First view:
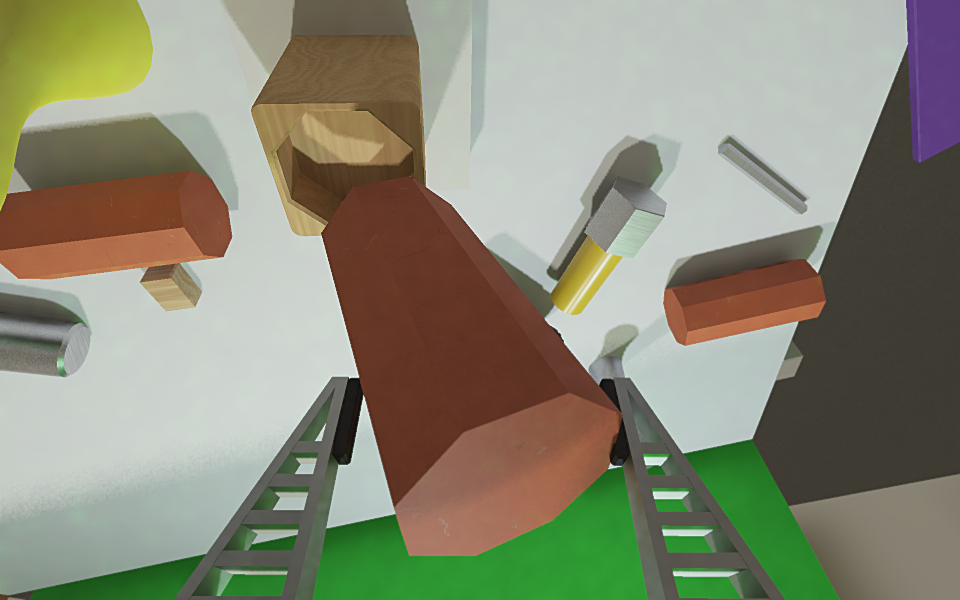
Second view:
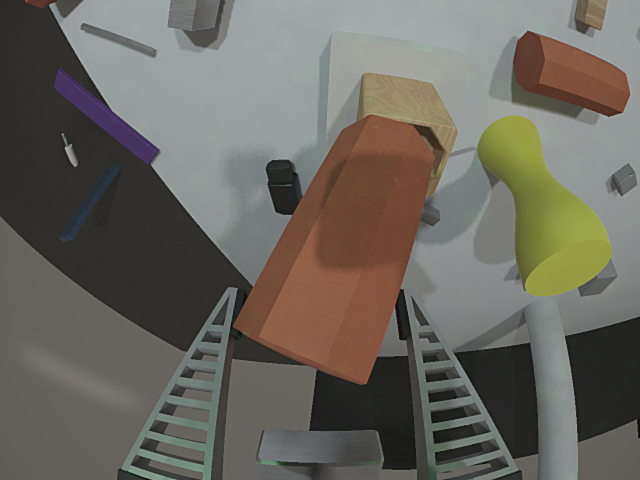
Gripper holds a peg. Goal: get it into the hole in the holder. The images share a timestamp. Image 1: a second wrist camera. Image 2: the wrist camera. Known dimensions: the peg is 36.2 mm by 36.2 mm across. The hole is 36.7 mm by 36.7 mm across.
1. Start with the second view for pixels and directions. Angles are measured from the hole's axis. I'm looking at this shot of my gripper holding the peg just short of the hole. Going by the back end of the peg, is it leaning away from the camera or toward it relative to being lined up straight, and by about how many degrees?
Away from the camera, 3°
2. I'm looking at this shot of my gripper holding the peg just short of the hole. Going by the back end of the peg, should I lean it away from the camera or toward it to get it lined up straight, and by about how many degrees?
Toward the camera, 3°
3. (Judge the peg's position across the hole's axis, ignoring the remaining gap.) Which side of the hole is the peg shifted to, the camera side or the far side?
The camera side, 14.6 mm.
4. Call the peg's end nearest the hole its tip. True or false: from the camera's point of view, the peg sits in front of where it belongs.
True
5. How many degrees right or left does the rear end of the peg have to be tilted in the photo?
18° right.
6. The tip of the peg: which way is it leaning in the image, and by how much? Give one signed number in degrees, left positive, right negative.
-18°
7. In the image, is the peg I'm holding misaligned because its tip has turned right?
Yes
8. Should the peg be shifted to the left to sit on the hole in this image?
No
